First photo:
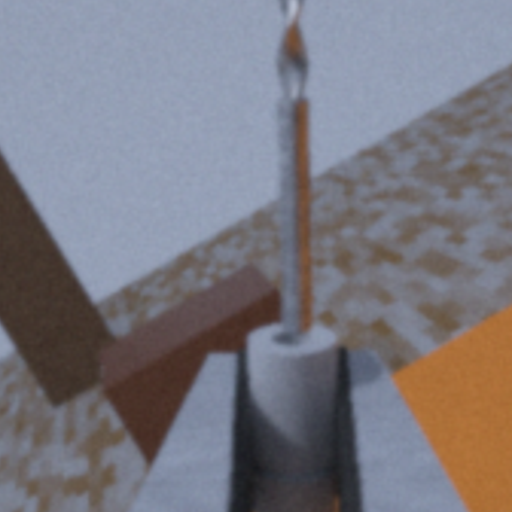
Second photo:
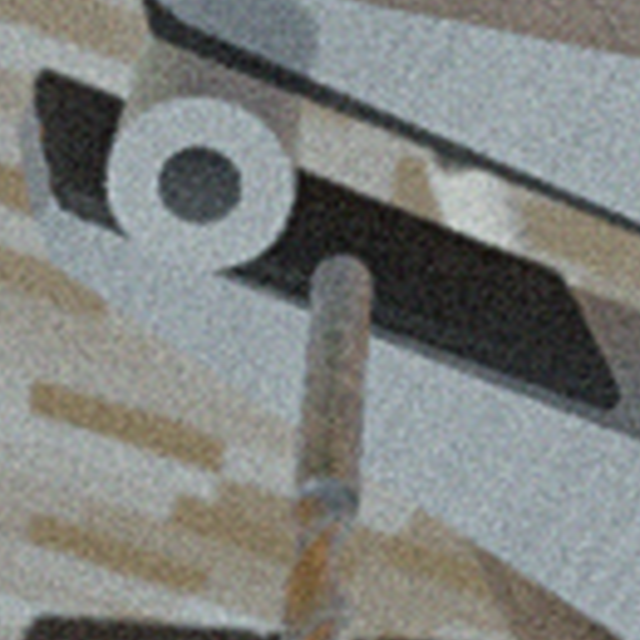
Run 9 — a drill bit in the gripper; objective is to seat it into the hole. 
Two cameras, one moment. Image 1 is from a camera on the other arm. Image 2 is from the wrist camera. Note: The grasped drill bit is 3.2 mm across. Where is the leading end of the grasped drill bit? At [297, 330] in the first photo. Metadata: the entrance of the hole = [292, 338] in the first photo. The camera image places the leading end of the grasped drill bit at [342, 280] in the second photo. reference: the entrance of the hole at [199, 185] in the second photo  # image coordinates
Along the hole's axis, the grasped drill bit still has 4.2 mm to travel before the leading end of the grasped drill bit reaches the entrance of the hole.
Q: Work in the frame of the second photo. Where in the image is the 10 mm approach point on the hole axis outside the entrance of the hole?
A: [184, 262]
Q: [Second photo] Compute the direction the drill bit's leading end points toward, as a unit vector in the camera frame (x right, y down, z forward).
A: [0.03, -0.51, 0.86]
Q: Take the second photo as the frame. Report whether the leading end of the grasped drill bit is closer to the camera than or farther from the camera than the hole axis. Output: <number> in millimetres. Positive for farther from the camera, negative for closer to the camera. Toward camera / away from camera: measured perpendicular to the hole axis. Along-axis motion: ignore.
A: 2.5
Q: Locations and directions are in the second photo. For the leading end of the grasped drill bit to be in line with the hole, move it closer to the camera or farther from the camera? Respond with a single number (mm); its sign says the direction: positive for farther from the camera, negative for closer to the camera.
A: -2.5
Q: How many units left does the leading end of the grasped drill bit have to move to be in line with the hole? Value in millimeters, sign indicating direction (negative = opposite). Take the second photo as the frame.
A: 8.4
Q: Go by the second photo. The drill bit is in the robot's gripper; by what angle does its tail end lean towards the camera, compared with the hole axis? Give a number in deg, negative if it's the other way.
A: 0
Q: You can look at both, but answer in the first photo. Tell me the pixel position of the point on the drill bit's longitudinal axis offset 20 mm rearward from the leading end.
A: [294, 143]
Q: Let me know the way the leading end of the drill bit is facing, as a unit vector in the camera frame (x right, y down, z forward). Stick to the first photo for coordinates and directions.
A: [0.03, 0.95, 0.30]
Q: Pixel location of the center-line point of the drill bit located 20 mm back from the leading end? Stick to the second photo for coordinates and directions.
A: [329, 461]
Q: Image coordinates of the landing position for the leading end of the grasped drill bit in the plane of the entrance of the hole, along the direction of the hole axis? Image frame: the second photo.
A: [344, 248]
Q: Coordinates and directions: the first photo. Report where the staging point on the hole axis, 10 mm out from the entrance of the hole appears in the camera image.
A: [290, 255]
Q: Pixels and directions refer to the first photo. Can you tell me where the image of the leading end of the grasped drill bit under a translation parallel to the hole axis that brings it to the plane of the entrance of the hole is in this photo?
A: [298, 367]
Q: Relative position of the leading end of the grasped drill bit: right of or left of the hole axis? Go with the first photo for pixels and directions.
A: right
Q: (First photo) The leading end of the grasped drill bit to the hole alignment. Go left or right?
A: left
